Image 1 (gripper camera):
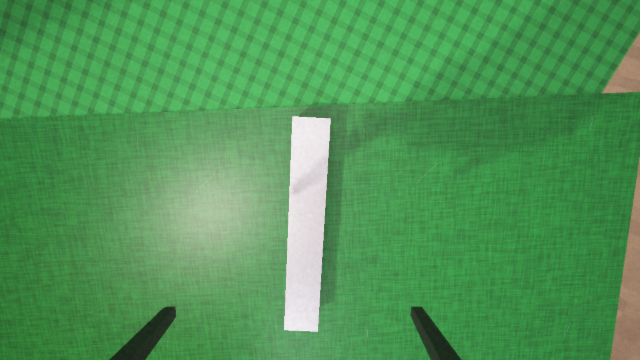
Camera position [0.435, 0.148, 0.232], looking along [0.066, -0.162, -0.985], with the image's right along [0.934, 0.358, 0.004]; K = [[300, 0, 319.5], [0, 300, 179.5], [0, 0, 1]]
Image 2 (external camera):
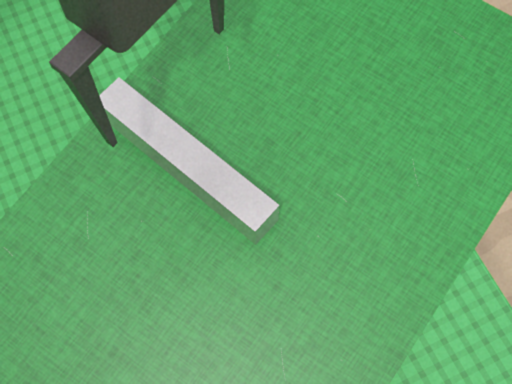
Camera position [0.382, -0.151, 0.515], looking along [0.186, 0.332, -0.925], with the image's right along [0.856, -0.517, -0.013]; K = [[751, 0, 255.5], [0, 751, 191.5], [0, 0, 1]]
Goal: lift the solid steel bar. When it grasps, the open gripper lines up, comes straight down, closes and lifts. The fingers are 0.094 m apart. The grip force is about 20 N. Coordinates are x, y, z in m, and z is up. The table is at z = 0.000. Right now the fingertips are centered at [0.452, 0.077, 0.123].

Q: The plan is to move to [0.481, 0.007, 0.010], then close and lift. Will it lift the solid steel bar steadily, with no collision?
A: No.
